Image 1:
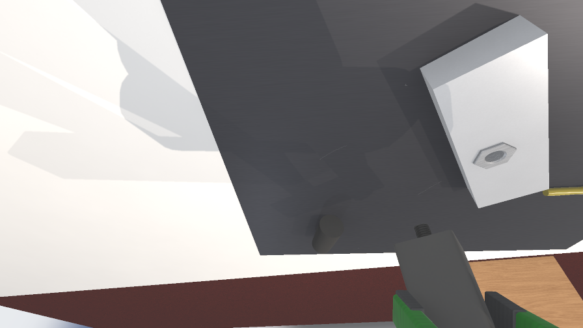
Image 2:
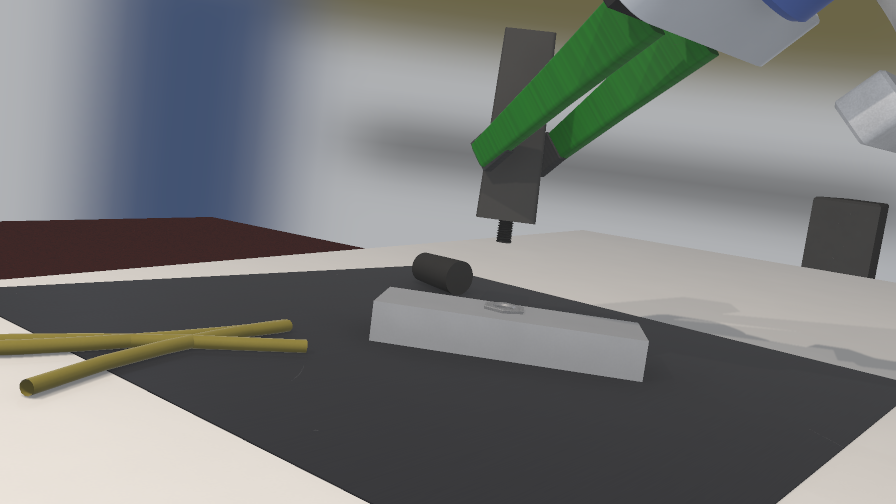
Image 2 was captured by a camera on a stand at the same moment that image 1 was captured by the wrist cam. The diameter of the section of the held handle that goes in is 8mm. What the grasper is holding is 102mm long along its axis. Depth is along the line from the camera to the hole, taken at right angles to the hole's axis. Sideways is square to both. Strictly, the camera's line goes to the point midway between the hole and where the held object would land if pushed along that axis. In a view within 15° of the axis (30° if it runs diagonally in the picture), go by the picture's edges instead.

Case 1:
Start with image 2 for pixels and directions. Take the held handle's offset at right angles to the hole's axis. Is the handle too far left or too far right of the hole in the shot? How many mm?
Left, 4.5 mm
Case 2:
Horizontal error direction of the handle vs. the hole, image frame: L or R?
L
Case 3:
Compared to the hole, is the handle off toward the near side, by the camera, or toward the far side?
Toward the far side, 47.0 mm.
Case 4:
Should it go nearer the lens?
Yes
